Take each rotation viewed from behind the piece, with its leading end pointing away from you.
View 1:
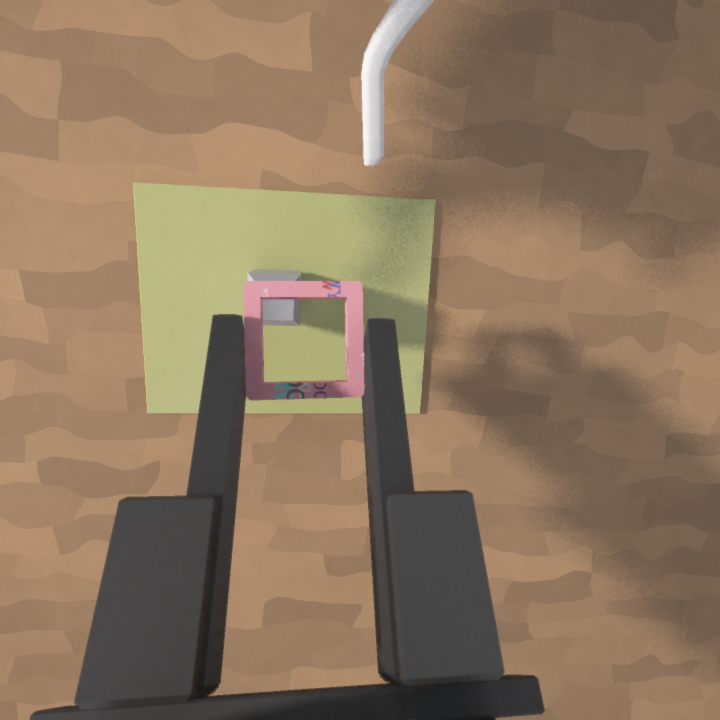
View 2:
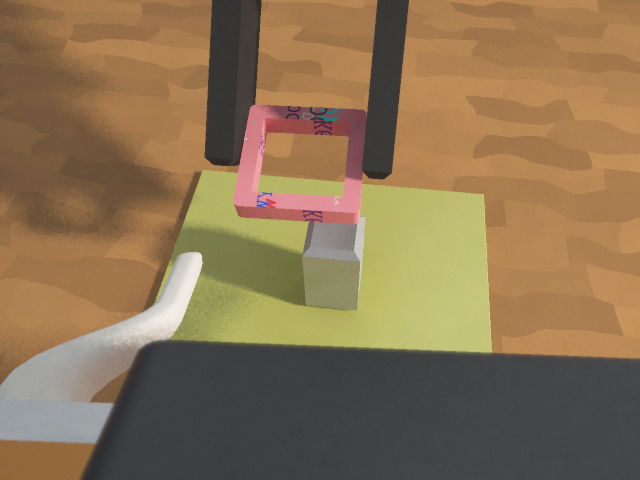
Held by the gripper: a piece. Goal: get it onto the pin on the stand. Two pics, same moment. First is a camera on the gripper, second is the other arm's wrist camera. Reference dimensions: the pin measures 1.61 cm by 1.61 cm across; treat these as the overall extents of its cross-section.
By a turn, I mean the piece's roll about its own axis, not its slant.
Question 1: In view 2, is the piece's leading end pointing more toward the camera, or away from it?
Away
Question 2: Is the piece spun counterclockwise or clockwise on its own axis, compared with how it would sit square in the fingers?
Counterclockwise
